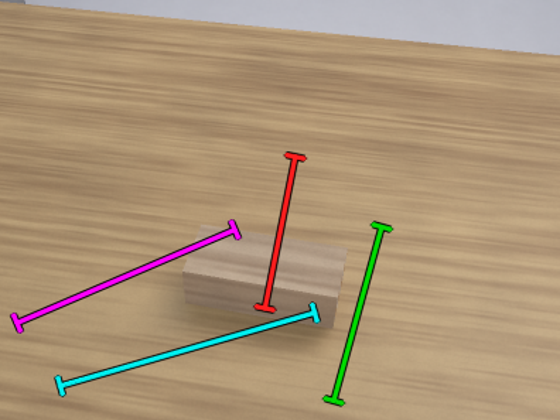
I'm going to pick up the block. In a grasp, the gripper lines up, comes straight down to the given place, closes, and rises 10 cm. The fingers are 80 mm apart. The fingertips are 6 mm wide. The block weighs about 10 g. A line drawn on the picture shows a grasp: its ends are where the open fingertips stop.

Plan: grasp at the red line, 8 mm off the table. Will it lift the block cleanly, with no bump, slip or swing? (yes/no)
yes
